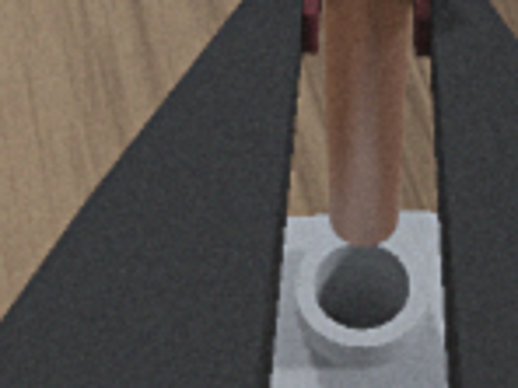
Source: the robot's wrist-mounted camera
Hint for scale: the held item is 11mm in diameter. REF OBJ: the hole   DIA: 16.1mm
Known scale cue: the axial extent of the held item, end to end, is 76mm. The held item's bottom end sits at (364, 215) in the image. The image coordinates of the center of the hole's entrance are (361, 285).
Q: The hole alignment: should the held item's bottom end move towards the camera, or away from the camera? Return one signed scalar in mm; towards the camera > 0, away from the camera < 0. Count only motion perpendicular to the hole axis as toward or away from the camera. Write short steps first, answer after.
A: Lower end at (364, 215), hole at (361, 285)
Gap along the axis ≈ 19.4 mm
Pushed straight in, it lands at (362, 274)
Its miss has a component of 11.3 px away from the camera
Scale that way ≈ 5.38 px/mm
Offset = 11.3 / 5.38 = 2.1 mm
Answer: 2.1

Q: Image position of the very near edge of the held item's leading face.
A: (363, 246)

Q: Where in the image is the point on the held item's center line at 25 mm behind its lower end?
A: (365, 126)

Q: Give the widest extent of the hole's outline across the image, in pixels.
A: 97

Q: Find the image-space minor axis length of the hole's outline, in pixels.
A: 87

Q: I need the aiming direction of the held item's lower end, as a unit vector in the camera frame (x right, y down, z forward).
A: [0.01, 0.59, 0.81]
